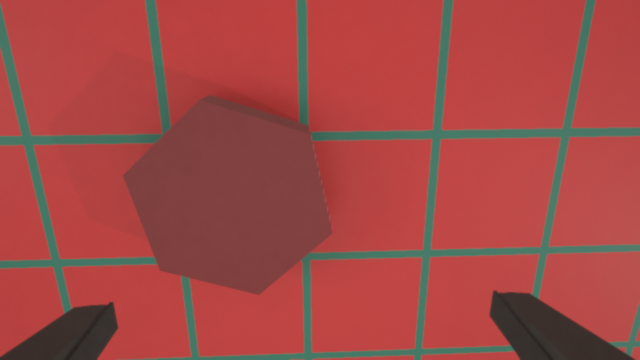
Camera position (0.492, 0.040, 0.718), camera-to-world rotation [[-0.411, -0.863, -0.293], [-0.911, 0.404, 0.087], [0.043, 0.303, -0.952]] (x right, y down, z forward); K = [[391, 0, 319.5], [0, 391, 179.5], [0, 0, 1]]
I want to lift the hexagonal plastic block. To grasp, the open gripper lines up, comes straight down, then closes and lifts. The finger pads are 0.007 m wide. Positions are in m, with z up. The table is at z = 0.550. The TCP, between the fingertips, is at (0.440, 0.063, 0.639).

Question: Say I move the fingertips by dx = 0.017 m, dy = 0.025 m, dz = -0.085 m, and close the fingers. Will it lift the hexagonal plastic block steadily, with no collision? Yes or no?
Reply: Yes

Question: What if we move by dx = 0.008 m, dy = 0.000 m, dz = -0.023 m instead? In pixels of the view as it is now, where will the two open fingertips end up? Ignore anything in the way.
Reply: (136, 241) and (446, 233)

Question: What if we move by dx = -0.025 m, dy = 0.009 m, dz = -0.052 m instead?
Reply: (194, 287) and (425, 281)

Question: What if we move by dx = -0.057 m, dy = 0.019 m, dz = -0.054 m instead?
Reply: (214, 353) and (427, 346)

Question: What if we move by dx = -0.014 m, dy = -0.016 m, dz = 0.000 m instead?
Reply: (207, 334) and (568, 322)

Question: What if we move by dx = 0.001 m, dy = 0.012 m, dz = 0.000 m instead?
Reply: (67, 329) and (441, 317)

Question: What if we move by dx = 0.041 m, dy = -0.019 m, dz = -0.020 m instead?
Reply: (128, 109) and (482, 105)
